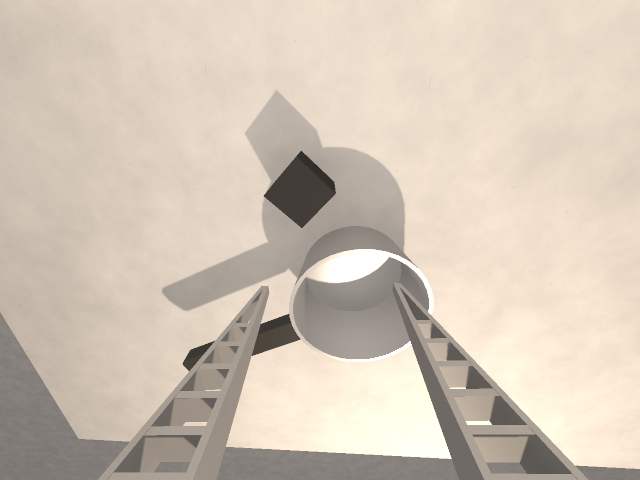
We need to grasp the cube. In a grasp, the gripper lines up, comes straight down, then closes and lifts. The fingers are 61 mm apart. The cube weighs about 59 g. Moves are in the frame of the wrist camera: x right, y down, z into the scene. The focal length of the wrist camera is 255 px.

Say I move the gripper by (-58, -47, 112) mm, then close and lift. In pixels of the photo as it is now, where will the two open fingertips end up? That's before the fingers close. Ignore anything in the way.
(230, 216) and (295, 214)

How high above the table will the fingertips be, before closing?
12 mm

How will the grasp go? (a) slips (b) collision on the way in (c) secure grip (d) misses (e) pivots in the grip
b
